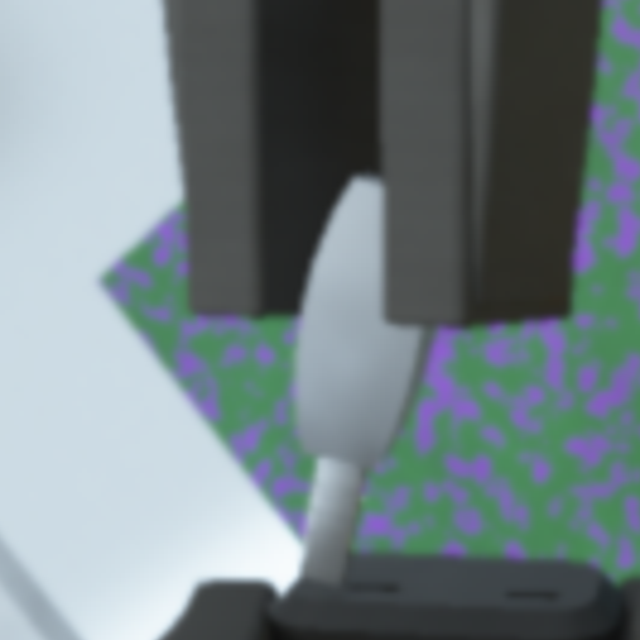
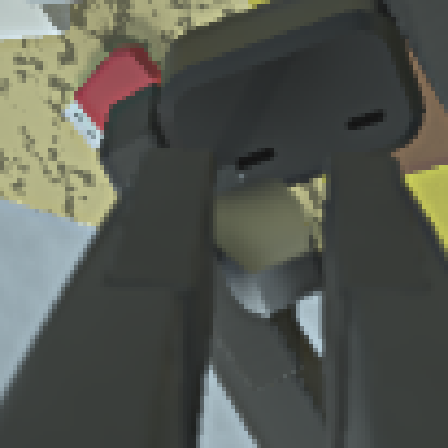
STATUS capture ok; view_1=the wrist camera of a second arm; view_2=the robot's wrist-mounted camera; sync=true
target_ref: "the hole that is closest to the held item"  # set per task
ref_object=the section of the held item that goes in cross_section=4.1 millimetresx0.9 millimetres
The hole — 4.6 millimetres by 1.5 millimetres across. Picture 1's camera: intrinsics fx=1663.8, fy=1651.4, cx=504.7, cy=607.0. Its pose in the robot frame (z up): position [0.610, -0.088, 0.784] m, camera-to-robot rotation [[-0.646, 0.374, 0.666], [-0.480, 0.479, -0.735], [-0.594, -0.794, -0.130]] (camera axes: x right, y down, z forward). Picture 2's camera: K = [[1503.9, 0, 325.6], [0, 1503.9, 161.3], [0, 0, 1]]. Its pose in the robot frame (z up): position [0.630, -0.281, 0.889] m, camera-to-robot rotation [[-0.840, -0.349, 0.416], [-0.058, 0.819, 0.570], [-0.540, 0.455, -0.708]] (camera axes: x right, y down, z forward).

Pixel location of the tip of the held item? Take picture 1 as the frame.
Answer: x=320, y=579

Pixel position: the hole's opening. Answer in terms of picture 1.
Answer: x=375, y=587

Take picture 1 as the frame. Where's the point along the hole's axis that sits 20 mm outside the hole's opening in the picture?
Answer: x=369, y=346

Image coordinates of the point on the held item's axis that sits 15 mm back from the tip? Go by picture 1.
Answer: x=354, y=406

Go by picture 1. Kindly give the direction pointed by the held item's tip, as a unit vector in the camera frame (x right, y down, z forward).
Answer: [-0.22, 0.91, 0.34]

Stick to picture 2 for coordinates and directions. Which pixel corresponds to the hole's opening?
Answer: x=255, y=158

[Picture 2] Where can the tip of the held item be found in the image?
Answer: x=218, y=174

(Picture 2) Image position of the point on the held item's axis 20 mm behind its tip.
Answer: x=258, y=235

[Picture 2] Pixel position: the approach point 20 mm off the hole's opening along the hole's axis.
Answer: x=259, y=232

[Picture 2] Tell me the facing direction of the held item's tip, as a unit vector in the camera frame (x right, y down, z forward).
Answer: [-0.27, -0.30, 0.92]

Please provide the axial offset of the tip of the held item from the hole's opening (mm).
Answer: 0.6

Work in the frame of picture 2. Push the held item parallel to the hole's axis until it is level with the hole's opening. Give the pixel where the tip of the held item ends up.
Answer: x=218, y=172

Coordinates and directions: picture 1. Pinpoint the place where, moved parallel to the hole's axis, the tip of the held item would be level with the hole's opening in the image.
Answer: x=321, y=585

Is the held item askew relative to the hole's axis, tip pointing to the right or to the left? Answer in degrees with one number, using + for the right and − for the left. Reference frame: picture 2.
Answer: -12

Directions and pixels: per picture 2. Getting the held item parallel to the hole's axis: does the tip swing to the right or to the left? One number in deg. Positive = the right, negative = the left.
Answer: 12

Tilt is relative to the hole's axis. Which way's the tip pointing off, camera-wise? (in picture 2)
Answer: Away from the camera.

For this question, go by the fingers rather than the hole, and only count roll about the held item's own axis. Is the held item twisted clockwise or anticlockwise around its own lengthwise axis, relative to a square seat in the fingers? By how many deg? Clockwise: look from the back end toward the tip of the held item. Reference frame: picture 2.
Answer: Can't tell exactly from this view: somewhere between 8 degrees anticlockwise and 39 degrees anticlockwise. A closer look or another angle would help.

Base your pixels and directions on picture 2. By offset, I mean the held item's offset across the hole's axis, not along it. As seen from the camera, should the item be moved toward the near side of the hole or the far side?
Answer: near

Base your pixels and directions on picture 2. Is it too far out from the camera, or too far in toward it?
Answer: Too far out from the camera, 1.6 mm.

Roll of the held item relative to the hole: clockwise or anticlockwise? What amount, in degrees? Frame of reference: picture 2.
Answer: Hard to tell from this view: probably between 22 degrees clockwise and 8 degrees anticlockwise. A closer look or another angle would help.

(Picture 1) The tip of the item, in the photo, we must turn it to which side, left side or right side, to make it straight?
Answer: right
